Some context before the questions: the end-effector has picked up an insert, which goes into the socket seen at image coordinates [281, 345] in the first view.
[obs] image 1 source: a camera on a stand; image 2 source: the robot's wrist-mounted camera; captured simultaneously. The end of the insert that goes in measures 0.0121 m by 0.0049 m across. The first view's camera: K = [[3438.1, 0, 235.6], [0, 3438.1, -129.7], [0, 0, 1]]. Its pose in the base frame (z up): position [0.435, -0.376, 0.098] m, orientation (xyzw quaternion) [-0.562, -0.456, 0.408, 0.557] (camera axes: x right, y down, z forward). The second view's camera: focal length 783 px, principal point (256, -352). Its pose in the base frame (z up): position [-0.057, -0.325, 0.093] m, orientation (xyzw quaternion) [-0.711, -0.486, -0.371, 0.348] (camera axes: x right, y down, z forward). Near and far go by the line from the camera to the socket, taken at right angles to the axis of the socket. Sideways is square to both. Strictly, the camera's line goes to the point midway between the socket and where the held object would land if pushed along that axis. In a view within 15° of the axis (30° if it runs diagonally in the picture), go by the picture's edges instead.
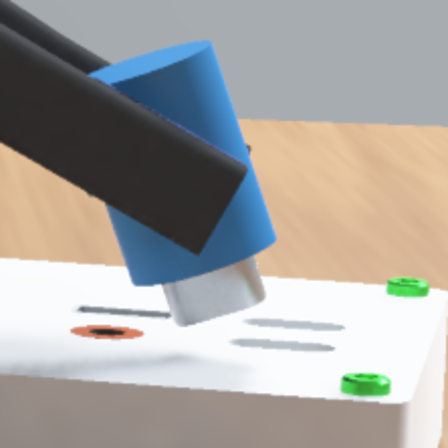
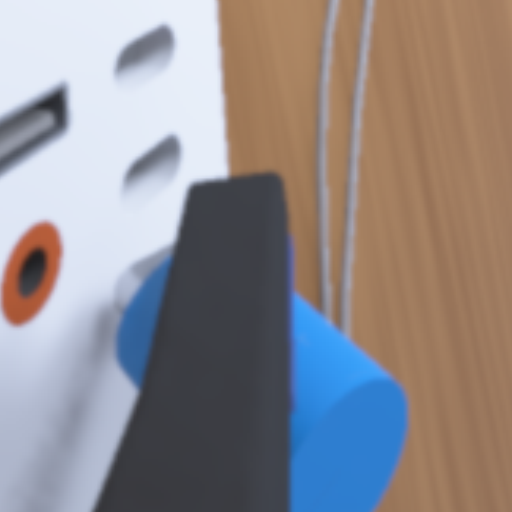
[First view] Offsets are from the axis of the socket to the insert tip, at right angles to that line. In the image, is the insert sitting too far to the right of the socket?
No

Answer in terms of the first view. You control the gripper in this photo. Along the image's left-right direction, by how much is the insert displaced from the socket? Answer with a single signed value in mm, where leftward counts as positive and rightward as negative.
+8 mm

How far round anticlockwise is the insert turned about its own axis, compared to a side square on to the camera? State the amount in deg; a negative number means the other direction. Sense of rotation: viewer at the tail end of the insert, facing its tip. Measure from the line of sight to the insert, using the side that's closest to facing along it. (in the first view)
-11

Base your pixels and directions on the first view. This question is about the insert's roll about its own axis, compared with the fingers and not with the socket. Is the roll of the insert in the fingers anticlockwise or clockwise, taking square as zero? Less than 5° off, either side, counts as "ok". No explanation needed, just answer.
Clockwise

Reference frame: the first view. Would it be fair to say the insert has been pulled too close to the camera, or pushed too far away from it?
pulled

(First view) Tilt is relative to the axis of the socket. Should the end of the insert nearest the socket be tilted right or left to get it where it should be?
left

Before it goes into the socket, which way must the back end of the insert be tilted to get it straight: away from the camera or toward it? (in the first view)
The back end must be tilted 5° away from the camera.

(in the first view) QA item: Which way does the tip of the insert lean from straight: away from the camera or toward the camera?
The tip leans 5° away from the camera.
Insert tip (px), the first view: (221, 311)
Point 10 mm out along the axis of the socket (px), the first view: (285, 265)
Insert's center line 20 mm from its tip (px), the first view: (170, 159)
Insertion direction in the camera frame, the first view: [-0.05, 1.00, 0.05]
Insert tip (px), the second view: (154, 271)
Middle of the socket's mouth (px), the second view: (152, 173)
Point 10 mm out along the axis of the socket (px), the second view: (214, 188)
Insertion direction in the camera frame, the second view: [-0.87, 0.13, 0.48]
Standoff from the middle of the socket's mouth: 5 mm
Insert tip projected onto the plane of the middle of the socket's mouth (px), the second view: (122, 261)
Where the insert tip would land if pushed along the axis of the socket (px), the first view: (219, 351)
